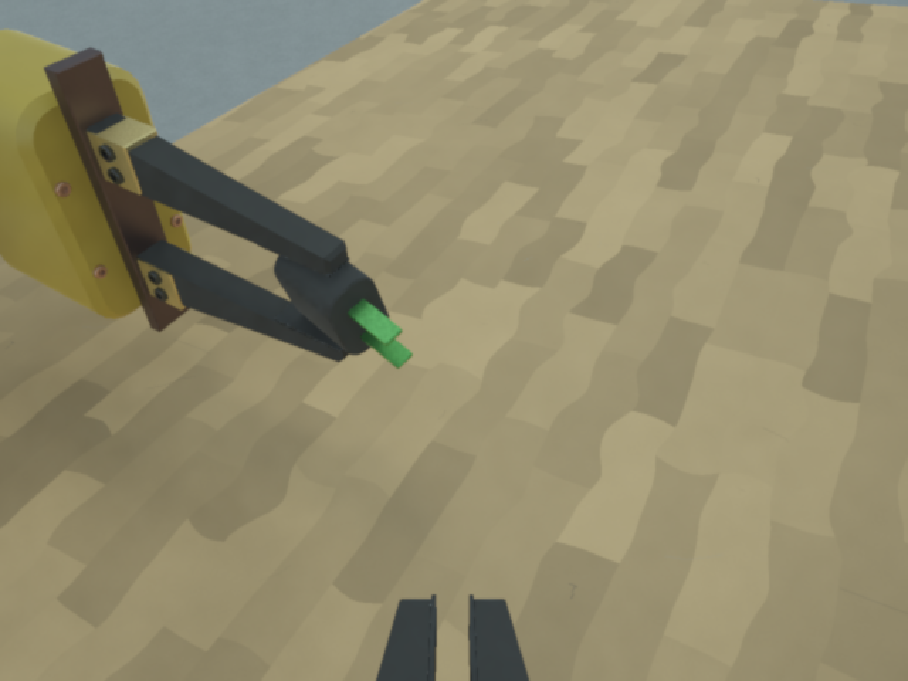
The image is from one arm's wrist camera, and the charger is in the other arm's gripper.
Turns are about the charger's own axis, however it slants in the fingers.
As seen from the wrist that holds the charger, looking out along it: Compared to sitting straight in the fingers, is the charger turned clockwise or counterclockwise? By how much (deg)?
Clockwise, 16°

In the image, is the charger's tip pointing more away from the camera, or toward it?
Toward

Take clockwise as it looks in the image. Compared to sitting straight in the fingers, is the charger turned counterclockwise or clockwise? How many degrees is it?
Counterclockwise, 16°

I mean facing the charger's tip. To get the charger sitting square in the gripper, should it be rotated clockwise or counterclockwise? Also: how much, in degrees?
Clockwise, 16°
